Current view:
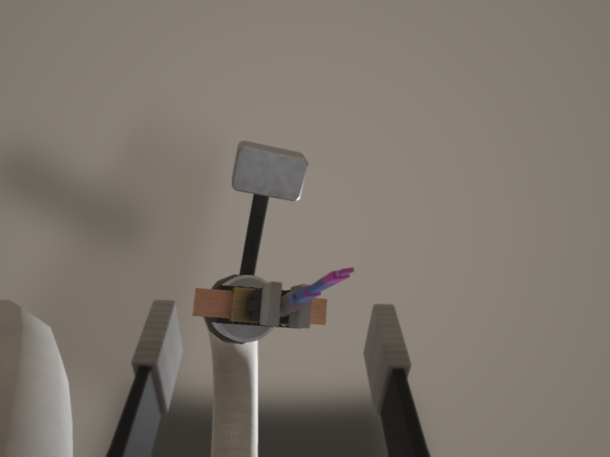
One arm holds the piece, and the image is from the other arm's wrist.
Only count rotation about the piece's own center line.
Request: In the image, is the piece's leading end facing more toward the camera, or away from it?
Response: toward

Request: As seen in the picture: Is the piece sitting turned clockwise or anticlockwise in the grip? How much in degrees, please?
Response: 13 deg anticlockwise

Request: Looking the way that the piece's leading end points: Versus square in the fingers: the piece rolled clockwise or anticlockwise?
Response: clockwise
